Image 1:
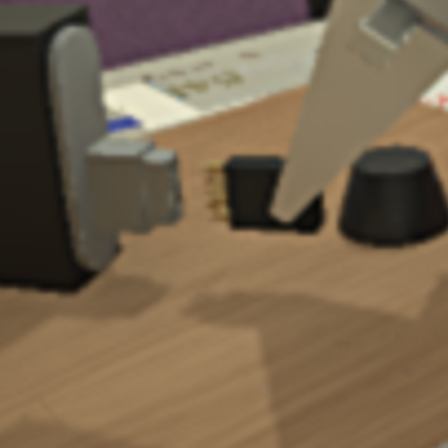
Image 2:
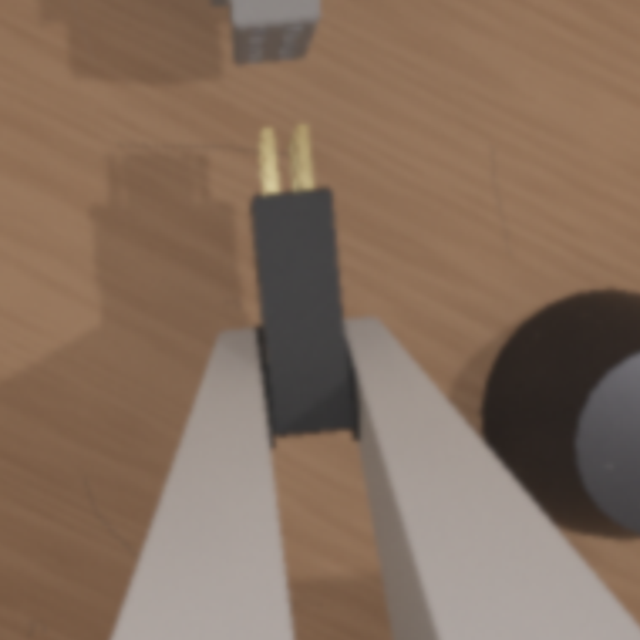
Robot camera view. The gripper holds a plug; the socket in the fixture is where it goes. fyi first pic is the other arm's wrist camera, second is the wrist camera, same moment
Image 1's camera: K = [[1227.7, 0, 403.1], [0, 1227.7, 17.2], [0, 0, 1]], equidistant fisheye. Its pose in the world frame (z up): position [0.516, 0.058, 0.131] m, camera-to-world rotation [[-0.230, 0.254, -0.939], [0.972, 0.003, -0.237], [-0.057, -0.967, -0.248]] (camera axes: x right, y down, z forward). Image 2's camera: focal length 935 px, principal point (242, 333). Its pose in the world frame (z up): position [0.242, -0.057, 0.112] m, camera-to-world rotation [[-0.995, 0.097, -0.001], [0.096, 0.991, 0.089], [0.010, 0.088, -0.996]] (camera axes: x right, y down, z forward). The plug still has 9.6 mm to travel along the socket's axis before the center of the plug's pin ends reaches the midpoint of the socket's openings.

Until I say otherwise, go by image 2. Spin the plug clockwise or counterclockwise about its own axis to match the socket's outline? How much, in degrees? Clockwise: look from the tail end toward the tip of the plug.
0°
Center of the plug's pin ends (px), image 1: (208, 190)
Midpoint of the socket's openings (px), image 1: (175, 188)
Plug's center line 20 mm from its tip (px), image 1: (278, 194)
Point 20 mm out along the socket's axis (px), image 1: (244, 192)
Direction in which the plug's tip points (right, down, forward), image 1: [-0.97, 0.00, 0.24]
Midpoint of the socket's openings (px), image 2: (273, 45)
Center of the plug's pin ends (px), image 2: (281, 135)
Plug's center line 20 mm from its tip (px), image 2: (298, 318)
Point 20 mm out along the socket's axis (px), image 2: (290, 231)
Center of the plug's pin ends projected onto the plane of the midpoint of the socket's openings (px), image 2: (272, 45)
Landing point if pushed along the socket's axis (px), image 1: (175, 189)
